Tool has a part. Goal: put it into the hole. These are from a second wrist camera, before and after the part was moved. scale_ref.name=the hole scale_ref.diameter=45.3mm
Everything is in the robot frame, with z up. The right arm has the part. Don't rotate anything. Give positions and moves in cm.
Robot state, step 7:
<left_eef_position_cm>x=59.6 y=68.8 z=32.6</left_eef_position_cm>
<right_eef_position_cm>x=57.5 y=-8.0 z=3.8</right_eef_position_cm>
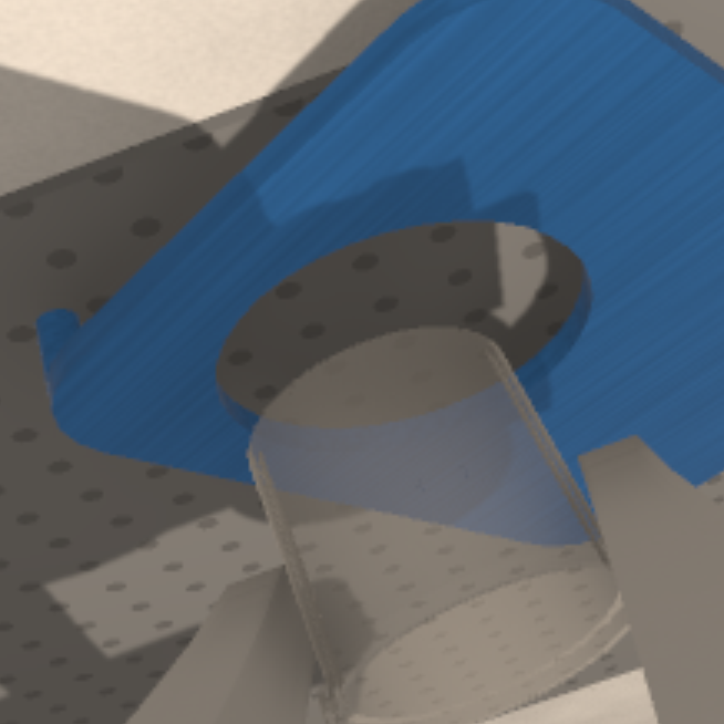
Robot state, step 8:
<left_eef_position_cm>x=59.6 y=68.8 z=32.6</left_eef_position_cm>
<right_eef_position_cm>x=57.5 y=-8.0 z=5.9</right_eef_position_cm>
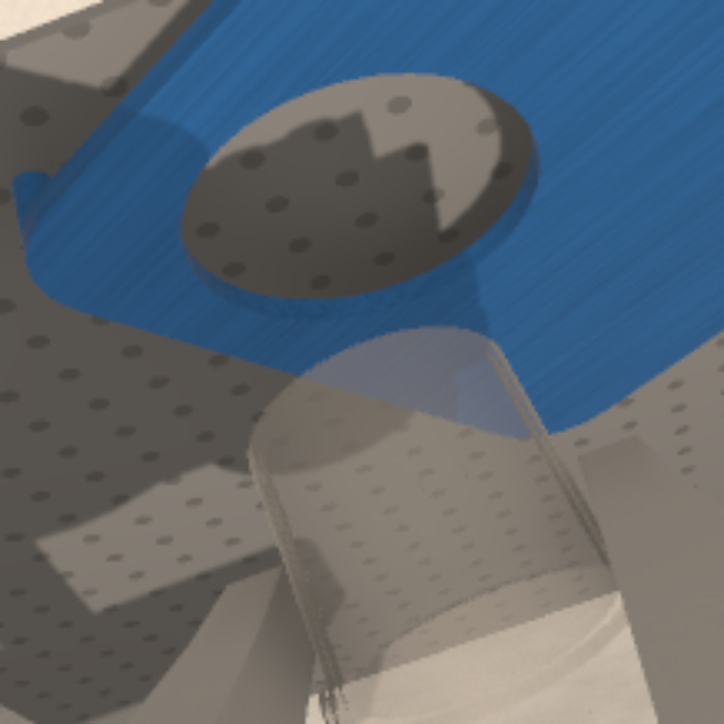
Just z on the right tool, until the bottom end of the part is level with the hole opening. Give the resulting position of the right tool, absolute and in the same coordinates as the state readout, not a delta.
x=57.5 y=-8.0 z=3.2
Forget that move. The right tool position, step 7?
x=57.5 y=-8.0 z=3.8
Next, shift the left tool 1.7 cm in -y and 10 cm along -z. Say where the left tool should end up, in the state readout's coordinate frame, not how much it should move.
x=59.6 y=67.1 z=22.6
